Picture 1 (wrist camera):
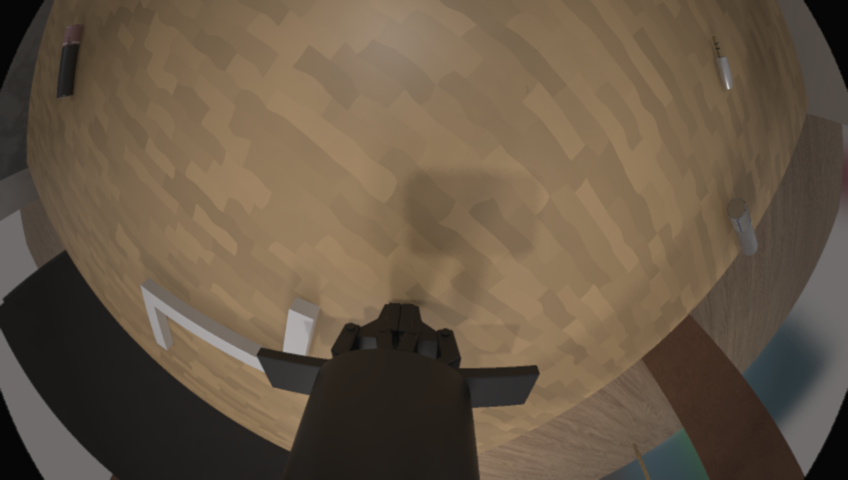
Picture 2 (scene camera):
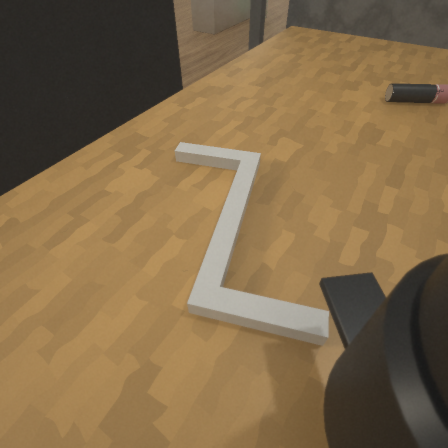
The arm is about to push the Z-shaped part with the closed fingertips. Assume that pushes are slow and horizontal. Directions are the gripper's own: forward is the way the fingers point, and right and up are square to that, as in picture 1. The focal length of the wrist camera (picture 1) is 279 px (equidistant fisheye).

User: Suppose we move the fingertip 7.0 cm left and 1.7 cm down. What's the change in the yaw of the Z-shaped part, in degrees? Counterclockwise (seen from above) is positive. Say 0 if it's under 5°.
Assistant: 0

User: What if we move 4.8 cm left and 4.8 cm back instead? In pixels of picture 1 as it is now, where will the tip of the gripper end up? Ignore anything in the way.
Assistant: (287, 376)

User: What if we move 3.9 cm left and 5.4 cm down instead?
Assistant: (346, 372)

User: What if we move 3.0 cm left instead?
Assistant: (348, 315)
